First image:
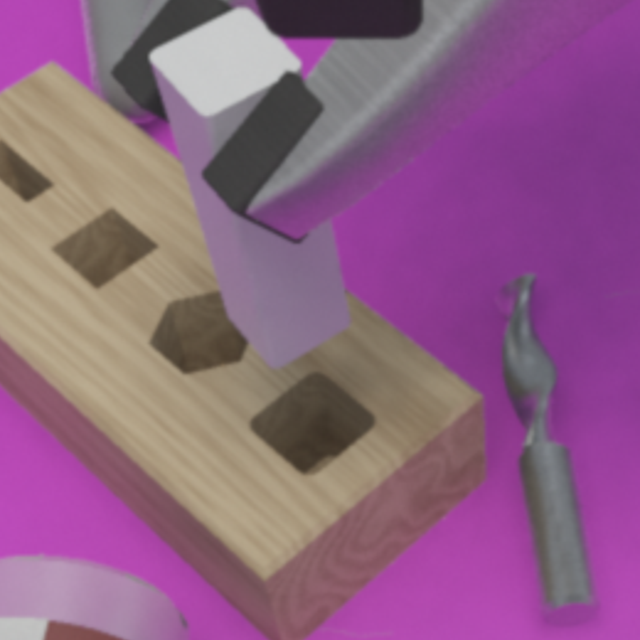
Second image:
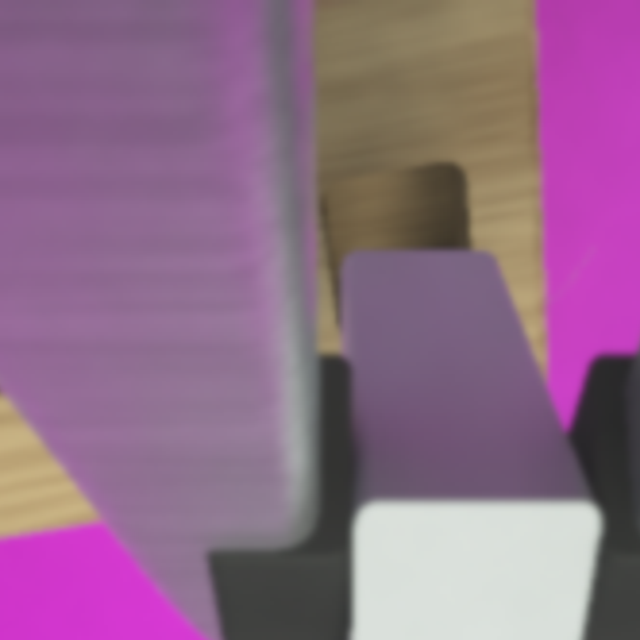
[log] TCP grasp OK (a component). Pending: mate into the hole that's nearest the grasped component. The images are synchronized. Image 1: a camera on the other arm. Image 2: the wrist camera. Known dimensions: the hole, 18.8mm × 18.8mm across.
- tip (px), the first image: (288, 317)
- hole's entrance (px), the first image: (312, 422)
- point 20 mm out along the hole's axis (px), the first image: (300, 359)
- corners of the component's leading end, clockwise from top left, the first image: (224, 311), (303, 266), (354, 323), (273, 371)
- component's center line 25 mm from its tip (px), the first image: (265, 224)
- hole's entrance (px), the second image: (399, 255)
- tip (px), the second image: (416, 335)
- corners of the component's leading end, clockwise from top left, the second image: (342, 251), (499, 250), (484, 413), (340, 413)
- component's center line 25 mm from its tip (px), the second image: (433, 423)
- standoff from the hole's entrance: 33.4 mm
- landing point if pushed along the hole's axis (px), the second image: (402, 262)
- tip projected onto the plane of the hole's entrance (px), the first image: (309, 426)
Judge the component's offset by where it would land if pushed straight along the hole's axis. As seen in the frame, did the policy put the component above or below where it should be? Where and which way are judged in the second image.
Below
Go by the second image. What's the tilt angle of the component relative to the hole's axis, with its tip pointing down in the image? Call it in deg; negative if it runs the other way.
-2.2
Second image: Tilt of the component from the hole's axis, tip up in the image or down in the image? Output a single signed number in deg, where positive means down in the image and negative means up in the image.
-2.2
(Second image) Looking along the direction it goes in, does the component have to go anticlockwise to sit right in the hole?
Yes
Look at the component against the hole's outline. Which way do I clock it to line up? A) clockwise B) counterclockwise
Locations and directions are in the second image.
B
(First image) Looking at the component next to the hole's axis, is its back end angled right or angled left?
left
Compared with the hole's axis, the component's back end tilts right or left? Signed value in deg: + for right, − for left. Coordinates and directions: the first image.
-1.8
